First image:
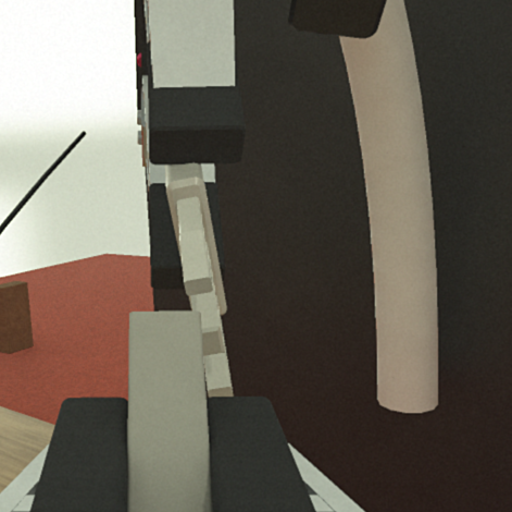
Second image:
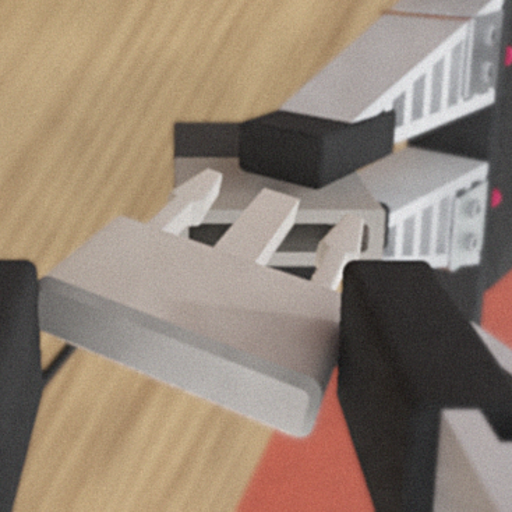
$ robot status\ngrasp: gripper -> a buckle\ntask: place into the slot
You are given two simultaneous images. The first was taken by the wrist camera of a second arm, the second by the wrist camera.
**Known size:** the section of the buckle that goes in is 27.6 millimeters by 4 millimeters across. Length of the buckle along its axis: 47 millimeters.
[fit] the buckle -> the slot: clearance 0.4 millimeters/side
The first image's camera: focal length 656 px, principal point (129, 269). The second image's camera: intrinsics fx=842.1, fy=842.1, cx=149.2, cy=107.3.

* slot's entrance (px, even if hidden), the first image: (163, 368)
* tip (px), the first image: (210, 343)
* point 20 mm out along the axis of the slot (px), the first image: (161, 263)
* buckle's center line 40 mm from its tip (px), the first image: (194, 220)
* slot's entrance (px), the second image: (278, 238)
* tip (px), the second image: (279, 204)
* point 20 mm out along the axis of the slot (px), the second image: (296, 295)
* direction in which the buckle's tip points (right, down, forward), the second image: [0.39, -0.23, 0.89]
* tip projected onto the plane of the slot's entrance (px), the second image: (275, 193)
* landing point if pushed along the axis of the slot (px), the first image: (212, 370)
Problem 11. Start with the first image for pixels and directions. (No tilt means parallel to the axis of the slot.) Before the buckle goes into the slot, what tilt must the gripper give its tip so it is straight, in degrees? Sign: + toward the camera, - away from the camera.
-21°
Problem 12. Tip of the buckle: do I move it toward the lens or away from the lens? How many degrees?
Away from the lens, 21°
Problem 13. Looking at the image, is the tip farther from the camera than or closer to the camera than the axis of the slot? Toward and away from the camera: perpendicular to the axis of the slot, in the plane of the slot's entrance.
farther
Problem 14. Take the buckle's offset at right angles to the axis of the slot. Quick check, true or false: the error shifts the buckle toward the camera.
False
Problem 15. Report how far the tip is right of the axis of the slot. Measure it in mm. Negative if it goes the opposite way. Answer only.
7
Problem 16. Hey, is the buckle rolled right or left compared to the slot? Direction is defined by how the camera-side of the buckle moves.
left
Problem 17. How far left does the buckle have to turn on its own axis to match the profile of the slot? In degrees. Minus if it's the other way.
-11
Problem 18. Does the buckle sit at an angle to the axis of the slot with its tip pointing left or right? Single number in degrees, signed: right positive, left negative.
1
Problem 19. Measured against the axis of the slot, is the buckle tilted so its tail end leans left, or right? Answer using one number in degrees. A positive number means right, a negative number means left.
-1
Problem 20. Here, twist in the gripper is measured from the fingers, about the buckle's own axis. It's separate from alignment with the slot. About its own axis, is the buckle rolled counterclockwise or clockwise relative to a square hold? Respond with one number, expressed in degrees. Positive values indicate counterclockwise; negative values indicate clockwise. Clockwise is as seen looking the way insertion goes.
-11
